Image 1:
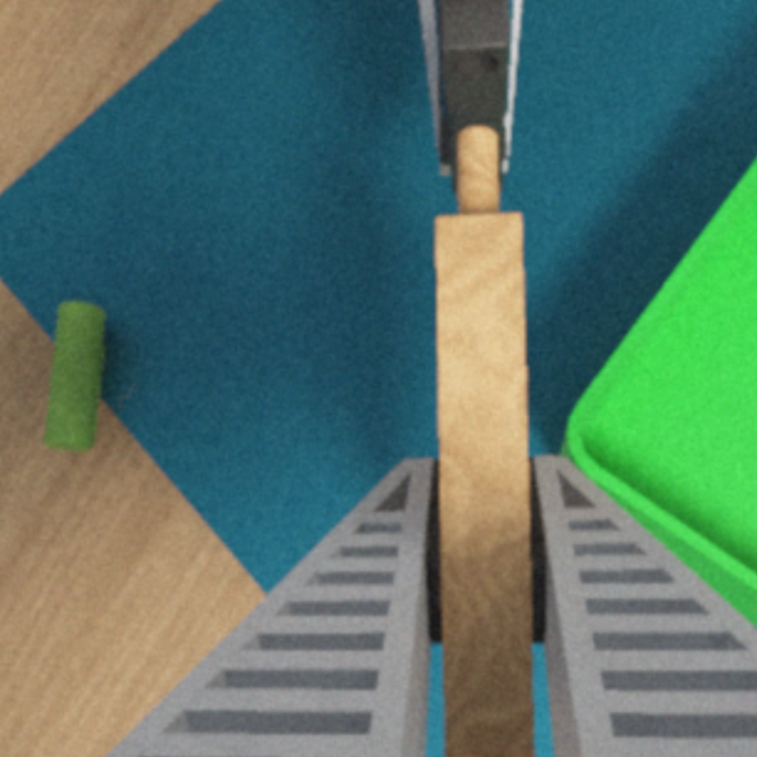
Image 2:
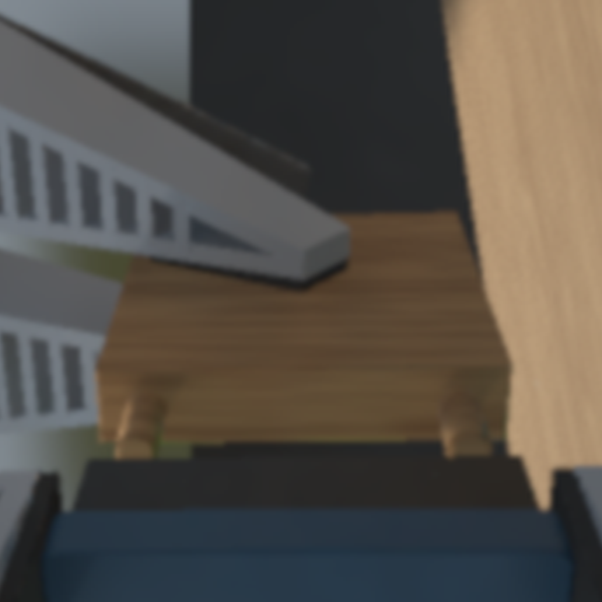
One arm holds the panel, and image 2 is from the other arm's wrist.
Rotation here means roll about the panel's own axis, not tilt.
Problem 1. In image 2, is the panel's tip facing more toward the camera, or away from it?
Toward
